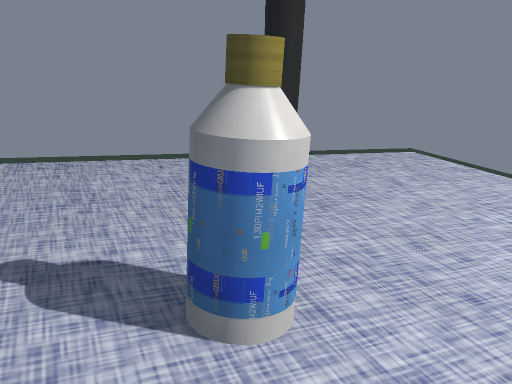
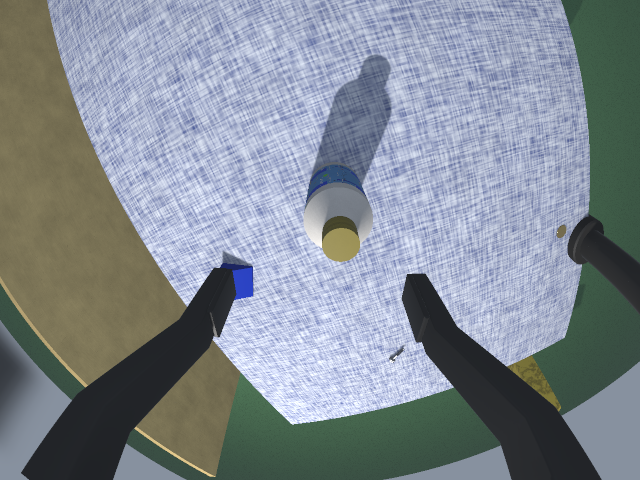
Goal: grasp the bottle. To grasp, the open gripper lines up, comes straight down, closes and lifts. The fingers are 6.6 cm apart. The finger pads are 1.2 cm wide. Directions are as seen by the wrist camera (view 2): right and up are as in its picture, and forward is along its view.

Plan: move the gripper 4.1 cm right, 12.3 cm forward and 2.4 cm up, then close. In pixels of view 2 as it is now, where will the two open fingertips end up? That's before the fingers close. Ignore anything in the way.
[329, 230] and [408, 232]

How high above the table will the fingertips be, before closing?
12.4 cm

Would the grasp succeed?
No
